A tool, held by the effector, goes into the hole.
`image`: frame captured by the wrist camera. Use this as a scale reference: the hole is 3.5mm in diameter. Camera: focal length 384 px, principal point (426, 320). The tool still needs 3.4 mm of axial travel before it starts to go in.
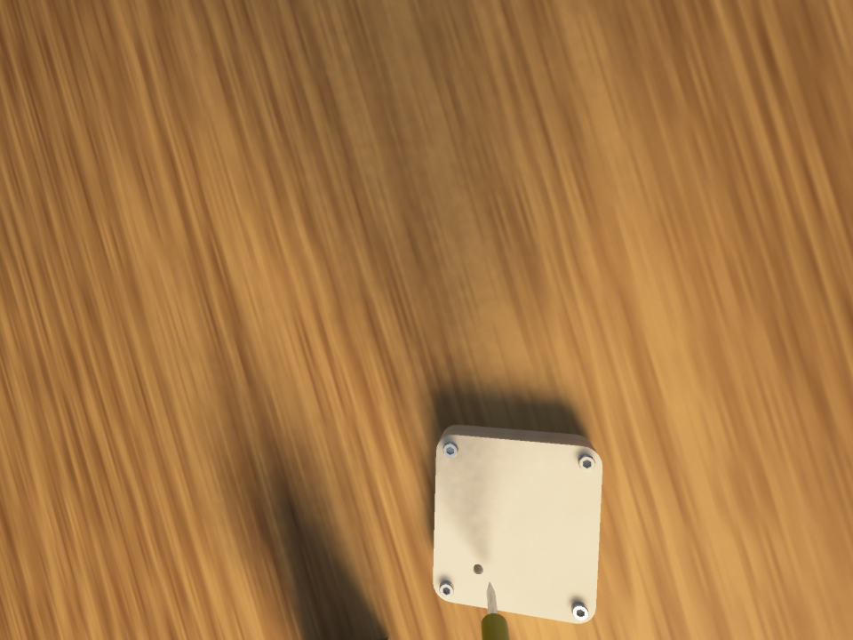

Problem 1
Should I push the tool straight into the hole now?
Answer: Not yet. Swing the tool's back end 6.8° left and 3.5° towards the camera, pivoting on its tip. Shift the tool 4.6 mm left and 1.9 mm towards the camera. Then slide it straight in.
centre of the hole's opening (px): (477, 568)
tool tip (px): (489, 582)
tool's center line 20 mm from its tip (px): (495, 633)
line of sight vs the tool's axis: 40.7°
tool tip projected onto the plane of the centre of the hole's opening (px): (489, 576)
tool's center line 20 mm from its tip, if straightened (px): (487, 628)
